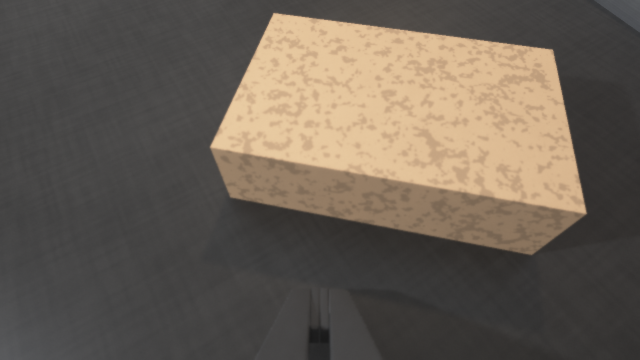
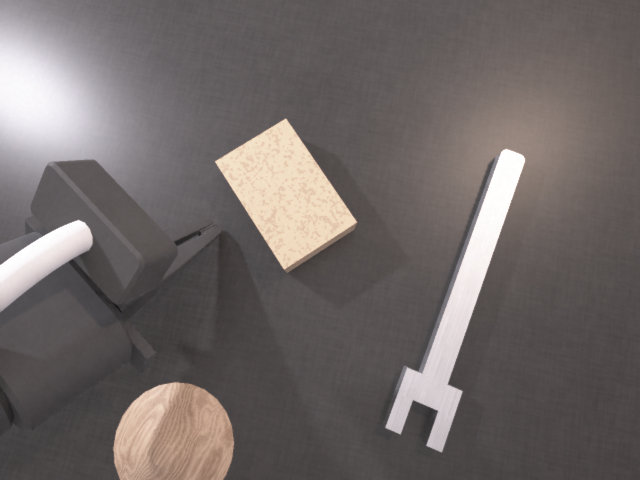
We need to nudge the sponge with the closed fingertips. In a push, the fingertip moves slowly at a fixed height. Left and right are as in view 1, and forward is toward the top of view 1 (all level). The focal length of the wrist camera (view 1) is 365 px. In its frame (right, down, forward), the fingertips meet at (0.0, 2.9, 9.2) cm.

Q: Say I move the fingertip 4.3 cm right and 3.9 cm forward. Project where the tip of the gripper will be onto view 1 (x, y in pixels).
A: (460, 167)

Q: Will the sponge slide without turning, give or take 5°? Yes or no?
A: No
